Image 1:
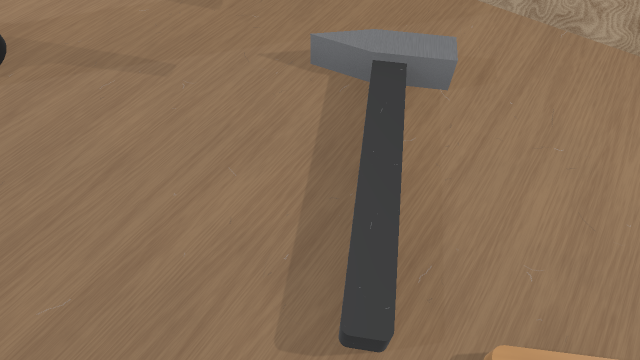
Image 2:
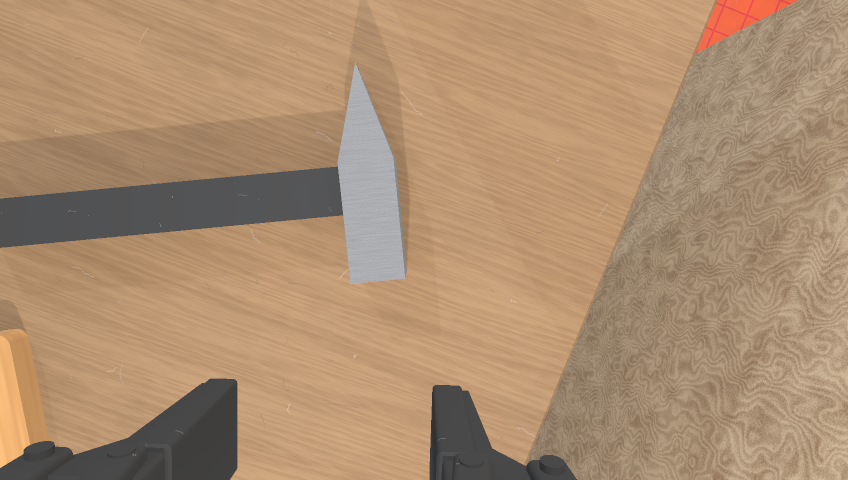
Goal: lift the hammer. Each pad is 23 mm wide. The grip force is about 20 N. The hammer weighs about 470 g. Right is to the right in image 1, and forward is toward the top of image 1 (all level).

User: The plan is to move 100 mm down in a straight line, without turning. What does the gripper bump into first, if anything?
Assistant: Nothing
